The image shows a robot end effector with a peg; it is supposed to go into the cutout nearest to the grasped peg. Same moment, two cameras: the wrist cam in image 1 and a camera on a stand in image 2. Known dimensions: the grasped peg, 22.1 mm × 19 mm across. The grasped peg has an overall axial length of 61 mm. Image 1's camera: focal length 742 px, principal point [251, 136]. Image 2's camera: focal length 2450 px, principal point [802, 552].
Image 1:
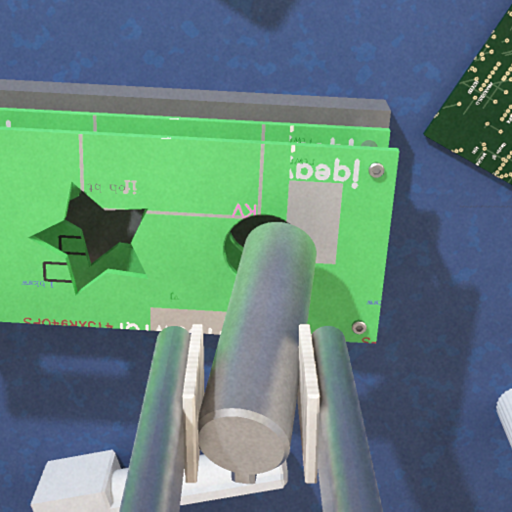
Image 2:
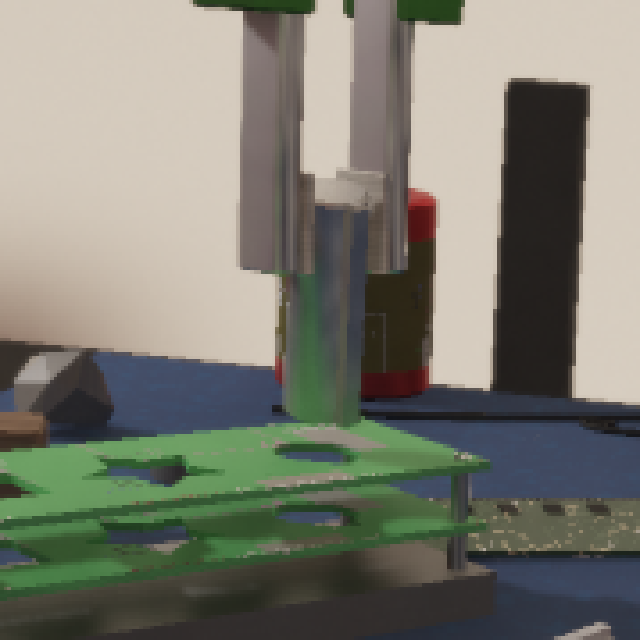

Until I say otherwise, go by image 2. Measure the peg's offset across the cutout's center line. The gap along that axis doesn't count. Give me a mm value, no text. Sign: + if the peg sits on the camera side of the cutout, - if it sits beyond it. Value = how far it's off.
-7.3

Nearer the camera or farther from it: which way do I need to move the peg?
Nearer the camera.

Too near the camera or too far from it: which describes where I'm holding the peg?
Too far from it.

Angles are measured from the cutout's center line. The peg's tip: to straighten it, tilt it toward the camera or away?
Toward, by 13°.

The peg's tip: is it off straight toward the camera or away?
Away, by 13°.

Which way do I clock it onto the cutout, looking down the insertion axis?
Clockwise

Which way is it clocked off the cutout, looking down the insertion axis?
Counterclockwise
